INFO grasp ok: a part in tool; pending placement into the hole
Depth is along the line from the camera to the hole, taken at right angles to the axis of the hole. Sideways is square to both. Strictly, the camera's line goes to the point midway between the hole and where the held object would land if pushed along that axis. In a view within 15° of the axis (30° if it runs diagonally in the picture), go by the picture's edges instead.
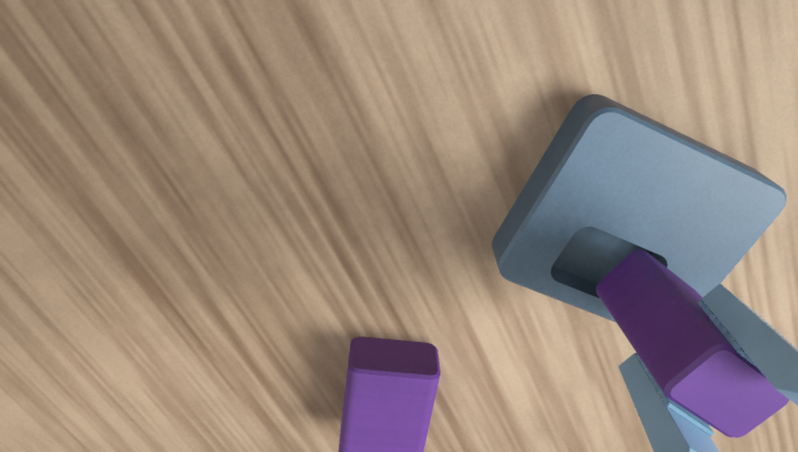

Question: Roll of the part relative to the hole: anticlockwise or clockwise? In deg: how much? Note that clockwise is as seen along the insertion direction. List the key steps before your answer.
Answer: Across its leading end, its midline runs from (625, 309) to (667, 272)
Matched to the hole, that would run from (630, 312) to (662, 269)
So it's rolled about 14° clockwise
Answer: 14 degrees clockwise
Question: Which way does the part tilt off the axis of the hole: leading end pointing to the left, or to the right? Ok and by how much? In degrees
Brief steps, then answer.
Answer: Leading end at (646, 291)
30 mm back along its center line: (710, 371)
If it were straight, that would be at (701, 371)
The difference has a component of 7.8 px to the right
At about 4.9 px/mm, that's 7.8 / 4.9 = 1.6 mm
Its rear end leans asin(1.6 / 30) = 3° that way, so its leading end points to the left
Answer: 3 degrees left
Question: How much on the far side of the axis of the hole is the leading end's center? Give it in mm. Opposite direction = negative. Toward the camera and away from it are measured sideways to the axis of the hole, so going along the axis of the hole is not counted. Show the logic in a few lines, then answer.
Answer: Leading end at (646, 291), hole at (609, 268)
Gap along the axis ≈ 5.0 mm
Pushed straight in, it lands at (638, 280)
Its miss has a component of 24.8 px further from the camera
Scale that way ≈ 3.02 px/mm
Offset = 24.8 / 3.02 = 8.2 mm
Answer: 8.2
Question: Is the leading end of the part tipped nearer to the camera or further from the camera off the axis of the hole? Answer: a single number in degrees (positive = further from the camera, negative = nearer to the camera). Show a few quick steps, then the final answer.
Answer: Leading end at (646, 291)
30 mm back along its center line: (710, 371)
If it were straight, that would be at (701, 371)
The difference has a component of 4.4 px further from the camera
At about 3.35 px/mm, that's 4.4 / 3.35 = 1.3 mm
Its rear end leans asin(1.3 / 30) = 2° that way, so its leading end points nearer to the camera
Answer: -2
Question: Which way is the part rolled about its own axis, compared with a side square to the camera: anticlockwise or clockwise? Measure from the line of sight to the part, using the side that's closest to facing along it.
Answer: anticlockwise
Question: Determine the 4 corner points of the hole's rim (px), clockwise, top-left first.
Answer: (581, 221), (674, 260), (633, 312), (544, 276)
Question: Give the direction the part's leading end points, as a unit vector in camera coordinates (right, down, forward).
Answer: [-0.09, -0.47, 0.88]
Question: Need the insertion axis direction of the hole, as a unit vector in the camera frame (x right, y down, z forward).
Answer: [-0.02, -0.47, 0.88]
